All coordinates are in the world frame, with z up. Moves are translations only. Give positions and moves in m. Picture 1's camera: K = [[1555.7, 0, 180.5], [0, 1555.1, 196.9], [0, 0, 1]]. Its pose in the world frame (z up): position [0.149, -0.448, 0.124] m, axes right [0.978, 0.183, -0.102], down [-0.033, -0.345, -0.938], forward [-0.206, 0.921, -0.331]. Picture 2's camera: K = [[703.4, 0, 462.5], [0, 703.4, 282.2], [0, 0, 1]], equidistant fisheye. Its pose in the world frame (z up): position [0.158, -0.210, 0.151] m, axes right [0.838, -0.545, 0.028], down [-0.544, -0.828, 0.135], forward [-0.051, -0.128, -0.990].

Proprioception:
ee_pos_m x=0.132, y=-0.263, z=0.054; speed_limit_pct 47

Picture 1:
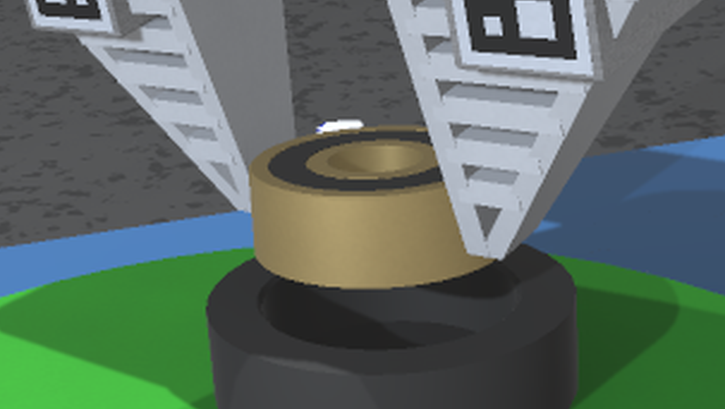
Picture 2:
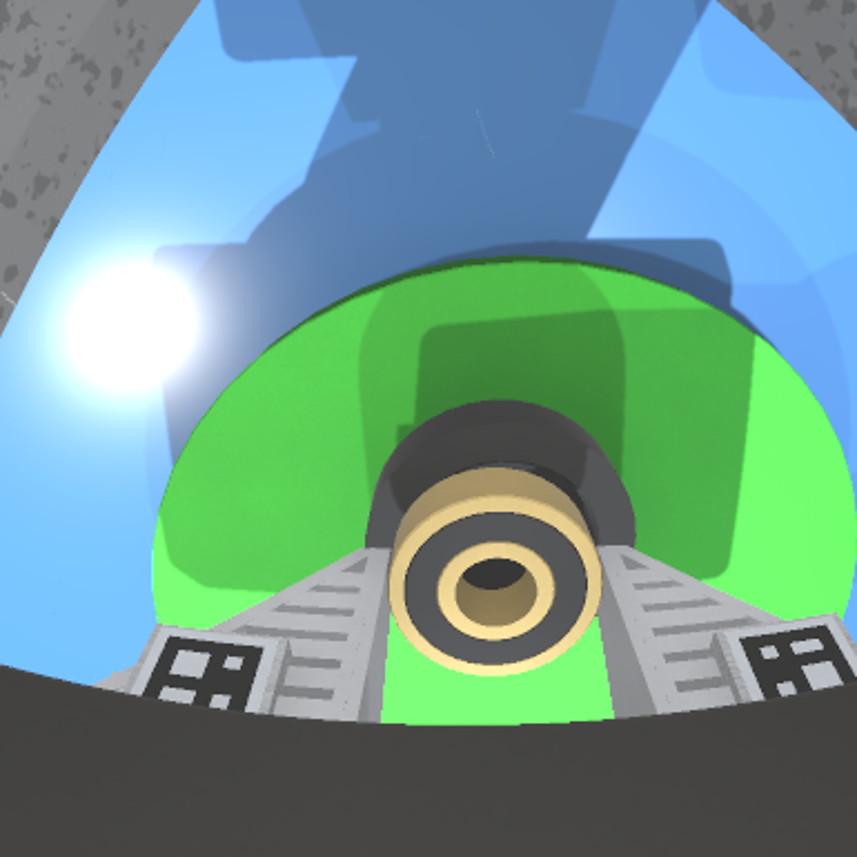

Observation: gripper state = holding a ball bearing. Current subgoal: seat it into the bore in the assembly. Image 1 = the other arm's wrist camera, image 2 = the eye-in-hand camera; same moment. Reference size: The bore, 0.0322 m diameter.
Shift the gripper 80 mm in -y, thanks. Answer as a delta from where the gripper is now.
x=0.000, y=-0.080, z=0.000
